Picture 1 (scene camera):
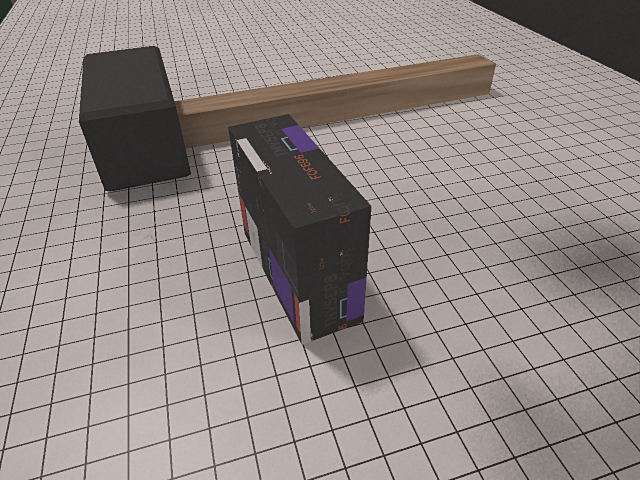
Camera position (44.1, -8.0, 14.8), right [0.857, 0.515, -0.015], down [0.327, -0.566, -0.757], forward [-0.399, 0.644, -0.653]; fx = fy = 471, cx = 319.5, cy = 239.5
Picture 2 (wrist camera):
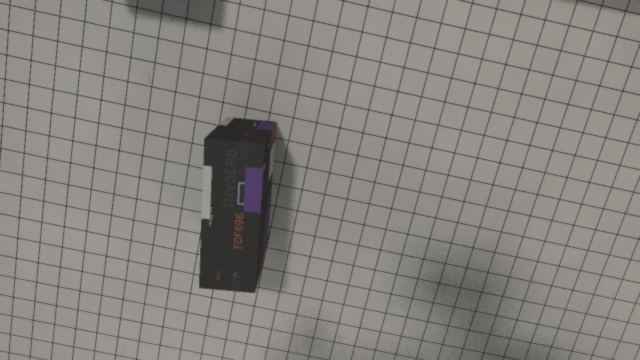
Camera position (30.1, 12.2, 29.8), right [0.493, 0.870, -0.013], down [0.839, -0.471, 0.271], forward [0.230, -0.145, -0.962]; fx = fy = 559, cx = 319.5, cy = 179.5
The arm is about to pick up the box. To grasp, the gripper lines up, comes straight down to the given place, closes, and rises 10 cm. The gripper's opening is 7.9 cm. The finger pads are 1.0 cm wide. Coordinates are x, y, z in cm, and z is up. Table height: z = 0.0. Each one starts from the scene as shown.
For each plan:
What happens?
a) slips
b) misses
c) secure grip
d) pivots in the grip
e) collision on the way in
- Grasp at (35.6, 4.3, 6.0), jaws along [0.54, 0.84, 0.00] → b
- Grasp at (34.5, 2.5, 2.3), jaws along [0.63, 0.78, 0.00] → c
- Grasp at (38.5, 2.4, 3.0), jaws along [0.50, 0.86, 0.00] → c
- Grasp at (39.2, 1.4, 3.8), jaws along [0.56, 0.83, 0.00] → b
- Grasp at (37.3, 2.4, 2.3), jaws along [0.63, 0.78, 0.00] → c
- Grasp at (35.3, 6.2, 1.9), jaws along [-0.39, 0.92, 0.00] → e
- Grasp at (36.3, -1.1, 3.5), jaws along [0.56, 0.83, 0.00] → e
